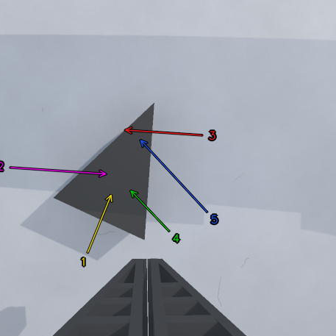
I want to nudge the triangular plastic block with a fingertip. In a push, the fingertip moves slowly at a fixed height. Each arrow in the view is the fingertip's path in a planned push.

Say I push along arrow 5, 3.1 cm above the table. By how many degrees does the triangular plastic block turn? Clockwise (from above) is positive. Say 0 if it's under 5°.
-24
